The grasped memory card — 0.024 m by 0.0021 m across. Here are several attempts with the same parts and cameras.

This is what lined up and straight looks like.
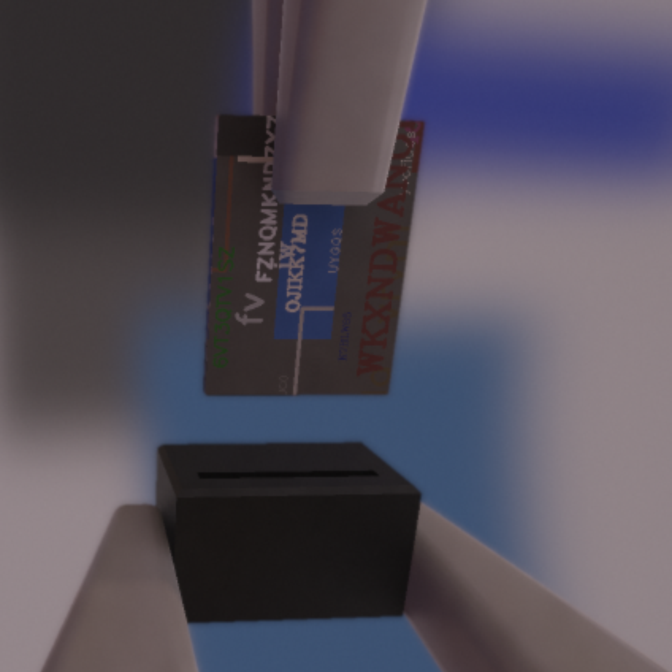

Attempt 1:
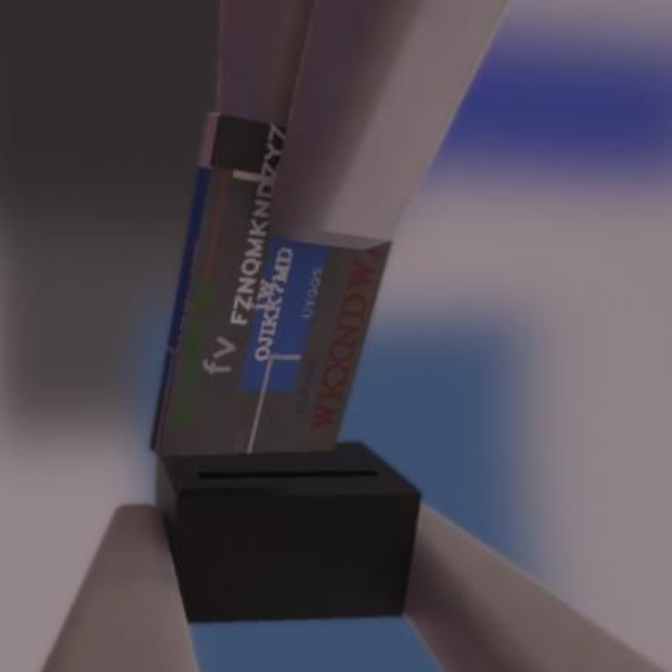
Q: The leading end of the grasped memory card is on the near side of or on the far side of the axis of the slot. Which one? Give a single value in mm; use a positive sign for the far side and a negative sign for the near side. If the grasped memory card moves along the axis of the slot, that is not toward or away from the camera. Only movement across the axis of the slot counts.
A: -18.1

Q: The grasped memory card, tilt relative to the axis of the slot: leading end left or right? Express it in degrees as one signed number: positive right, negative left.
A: -9

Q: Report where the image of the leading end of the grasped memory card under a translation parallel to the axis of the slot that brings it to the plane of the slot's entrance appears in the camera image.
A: (241, 520)

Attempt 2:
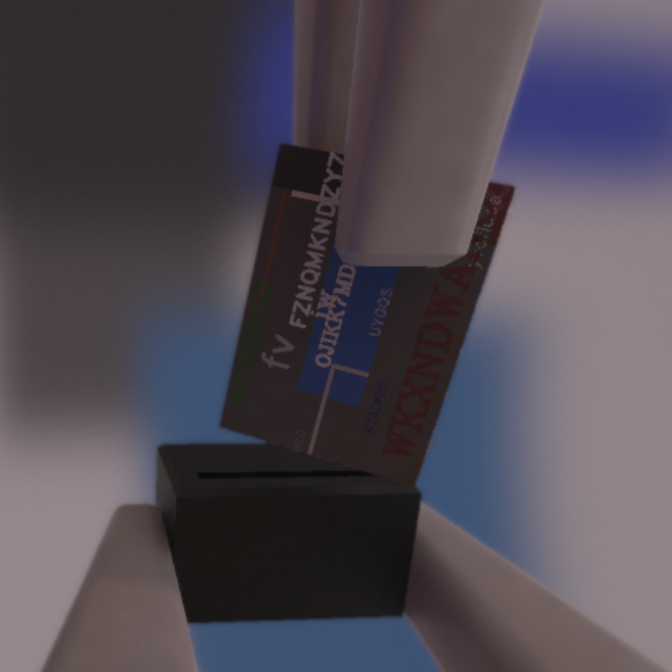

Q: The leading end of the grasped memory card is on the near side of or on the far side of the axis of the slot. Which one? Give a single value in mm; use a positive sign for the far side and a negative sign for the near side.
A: -10.6

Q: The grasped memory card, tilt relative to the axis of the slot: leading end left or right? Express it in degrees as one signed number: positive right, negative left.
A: -9

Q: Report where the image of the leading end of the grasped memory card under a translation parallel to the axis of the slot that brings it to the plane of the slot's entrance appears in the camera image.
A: (309, 503)

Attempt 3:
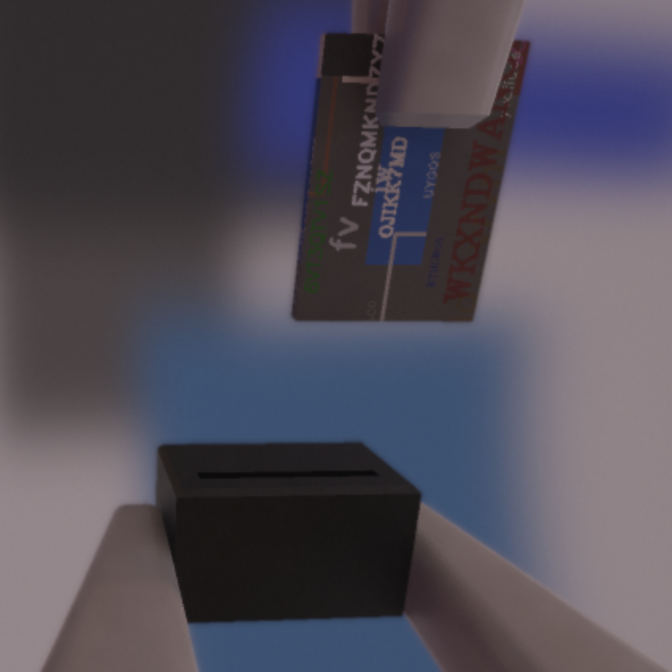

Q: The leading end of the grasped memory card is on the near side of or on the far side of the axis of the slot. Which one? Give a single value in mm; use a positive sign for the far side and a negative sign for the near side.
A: 7.9

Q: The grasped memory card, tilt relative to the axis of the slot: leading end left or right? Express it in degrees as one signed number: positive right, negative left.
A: -1

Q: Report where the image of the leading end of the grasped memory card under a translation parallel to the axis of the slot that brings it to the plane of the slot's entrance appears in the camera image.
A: (364, 463)

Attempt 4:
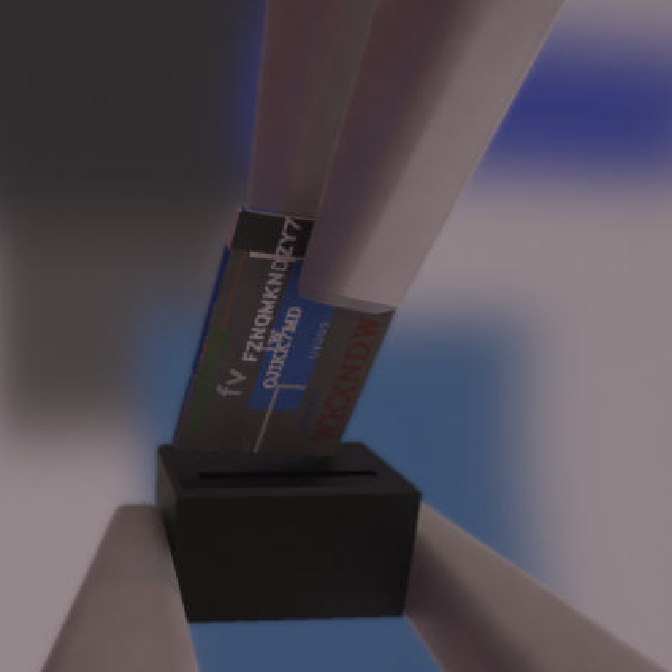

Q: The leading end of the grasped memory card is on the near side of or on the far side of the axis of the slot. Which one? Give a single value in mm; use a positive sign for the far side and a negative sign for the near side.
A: 4.4

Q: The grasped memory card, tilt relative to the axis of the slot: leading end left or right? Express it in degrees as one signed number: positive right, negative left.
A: -13

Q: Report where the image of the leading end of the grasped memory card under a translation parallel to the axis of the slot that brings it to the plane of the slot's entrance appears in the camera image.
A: (254, 462)

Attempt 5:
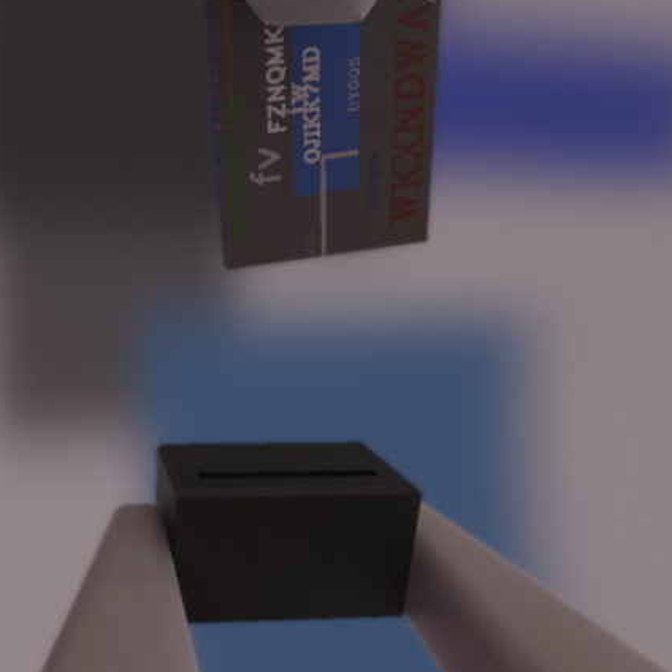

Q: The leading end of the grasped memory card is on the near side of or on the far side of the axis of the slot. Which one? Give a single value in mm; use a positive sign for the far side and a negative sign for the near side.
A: -1.3

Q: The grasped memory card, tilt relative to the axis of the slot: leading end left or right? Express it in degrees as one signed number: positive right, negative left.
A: 6

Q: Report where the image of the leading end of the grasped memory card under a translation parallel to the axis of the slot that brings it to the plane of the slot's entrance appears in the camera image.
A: (303, 478)

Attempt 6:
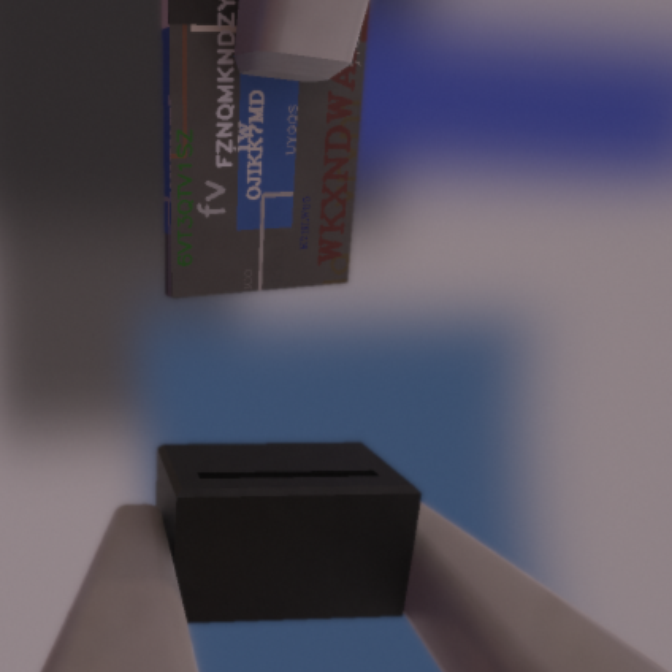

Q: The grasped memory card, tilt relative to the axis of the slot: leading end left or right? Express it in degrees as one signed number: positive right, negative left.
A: 2

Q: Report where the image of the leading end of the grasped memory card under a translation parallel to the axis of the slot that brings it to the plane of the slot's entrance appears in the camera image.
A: (246, 473)

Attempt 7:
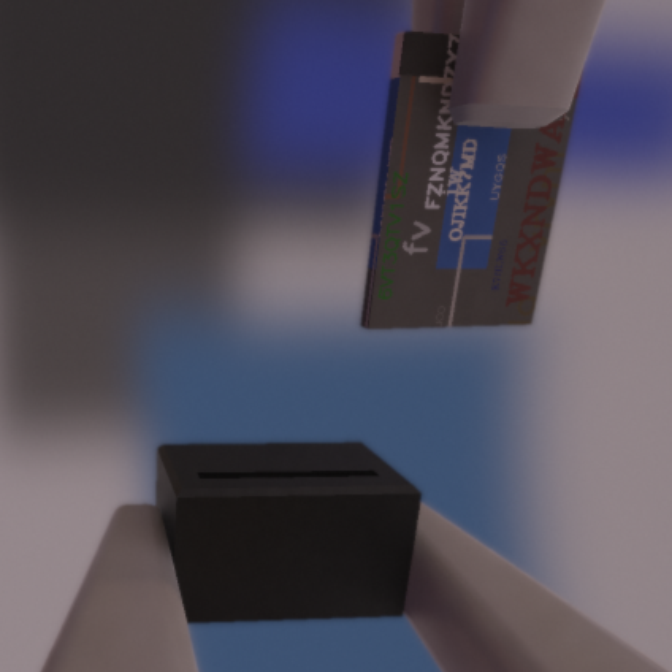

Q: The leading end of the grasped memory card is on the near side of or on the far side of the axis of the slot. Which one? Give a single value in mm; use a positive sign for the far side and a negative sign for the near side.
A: 7.8

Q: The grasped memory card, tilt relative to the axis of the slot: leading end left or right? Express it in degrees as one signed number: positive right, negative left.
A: 0

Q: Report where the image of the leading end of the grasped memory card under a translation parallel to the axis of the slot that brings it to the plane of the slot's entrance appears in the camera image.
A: (425, 470)
